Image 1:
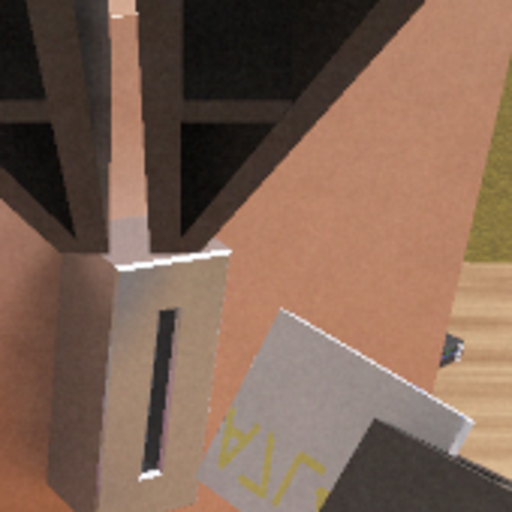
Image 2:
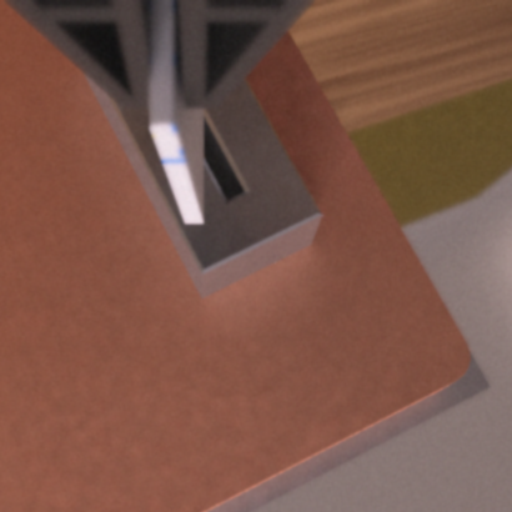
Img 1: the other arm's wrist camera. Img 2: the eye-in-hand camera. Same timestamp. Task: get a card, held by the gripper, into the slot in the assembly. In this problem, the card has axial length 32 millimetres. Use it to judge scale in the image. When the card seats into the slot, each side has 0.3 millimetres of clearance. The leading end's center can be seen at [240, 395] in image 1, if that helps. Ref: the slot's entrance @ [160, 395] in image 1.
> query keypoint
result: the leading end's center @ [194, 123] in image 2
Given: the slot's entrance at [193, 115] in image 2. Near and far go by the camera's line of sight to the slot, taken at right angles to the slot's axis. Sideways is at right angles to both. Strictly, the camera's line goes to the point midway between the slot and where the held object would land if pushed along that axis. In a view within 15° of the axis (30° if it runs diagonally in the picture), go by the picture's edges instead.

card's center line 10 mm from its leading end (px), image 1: [292, 429]
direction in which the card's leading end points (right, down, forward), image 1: [-0.61, -0.50, 0.61]
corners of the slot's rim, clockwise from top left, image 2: [142, 42], [160, 33], [245, 190], [227, 199]
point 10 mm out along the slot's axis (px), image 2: [192, 81]
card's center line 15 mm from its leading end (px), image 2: [181, 71]
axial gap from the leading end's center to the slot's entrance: 13 mm
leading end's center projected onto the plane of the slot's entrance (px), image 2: [195, 165]
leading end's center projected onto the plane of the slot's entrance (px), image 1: [184, 350]
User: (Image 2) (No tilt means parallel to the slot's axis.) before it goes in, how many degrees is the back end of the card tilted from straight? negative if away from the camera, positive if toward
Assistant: +3°
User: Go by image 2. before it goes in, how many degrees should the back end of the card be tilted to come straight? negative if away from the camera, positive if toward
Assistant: -3°
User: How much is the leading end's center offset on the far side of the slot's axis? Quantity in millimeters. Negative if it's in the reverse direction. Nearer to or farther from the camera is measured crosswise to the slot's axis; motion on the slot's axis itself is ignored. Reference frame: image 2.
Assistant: -7
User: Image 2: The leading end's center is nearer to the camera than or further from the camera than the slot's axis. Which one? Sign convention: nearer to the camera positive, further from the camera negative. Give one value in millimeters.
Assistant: +7
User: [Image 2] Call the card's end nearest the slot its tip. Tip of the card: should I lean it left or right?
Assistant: Left.
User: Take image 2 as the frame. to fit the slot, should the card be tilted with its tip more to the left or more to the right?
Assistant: left
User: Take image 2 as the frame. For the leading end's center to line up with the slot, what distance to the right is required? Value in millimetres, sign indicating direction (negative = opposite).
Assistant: 0
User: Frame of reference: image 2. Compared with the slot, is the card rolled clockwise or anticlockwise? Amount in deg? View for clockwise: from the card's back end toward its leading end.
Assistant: 27° clockwise
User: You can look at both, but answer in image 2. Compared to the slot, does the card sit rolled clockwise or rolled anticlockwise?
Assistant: clockwise
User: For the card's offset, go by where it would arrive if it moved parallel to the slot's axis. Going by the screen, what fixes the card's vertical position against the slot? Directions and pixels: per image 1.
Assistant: Bring it lower
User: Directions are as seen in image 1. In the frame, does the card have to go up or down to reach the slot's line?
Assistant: It has to go down in the frame.
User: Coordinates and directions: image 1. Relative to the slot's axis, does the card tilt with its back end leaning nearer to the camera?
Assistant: no
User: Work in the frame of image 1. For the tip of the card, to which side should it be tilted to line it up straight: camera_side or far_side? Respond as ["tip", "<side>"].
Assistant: ["tip", "far_side"]
